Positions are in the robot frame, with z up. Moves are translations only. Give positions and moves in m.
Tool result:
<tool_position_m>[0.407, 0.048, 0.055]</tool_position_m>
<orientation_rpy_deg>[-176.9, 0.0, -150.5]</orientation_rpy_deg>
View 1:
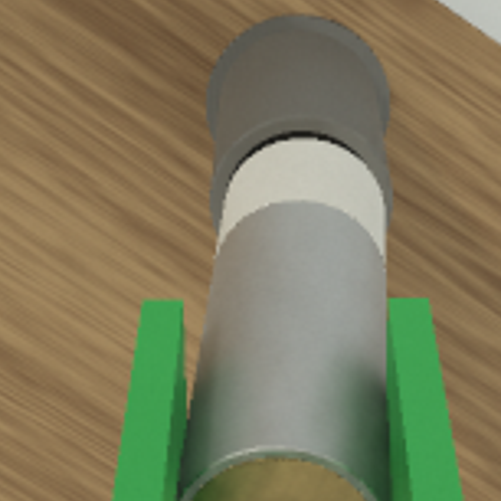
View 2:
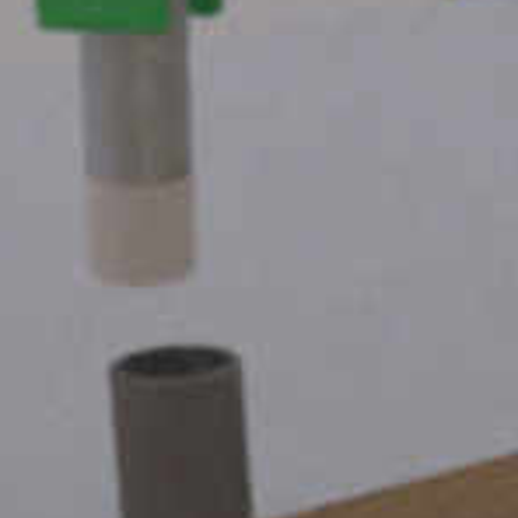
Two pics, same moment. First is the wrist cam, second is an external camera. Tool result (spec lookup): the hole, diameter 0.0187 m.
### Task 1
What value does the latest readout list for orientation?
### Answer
[-176.9, 0.0, -150.5]
